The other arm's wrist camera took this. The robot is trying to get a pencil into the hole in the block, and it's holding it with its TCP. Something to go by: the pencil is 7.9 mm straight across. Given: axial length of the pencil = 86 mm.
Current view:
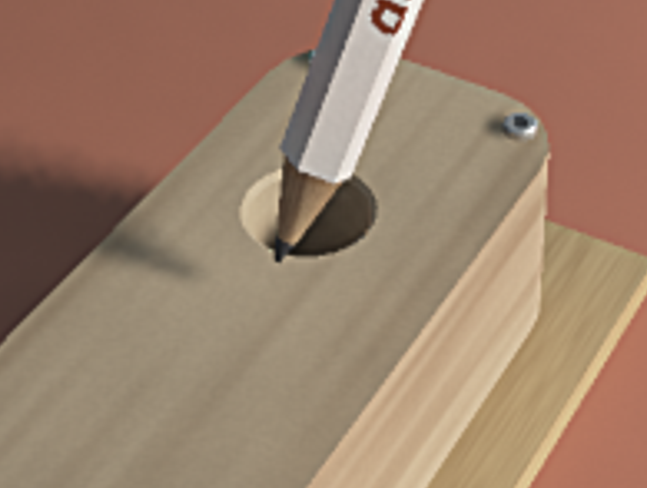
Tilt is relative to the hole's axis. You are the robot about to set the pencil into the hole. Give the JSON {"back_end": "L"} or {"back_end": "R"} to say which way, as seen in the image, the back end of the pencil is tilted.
{"back_end": "R"}

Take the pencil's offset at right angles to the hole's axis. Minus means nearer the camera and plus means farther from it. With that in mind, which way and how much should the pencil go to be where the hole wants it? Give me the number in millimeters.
+13 mm

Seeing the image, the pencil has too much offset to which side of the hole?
The left

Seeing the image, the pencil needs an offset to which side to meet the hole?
The right

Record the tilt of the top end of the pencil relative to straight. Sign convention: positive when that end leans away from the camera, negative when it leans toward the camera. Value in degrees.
14.4°
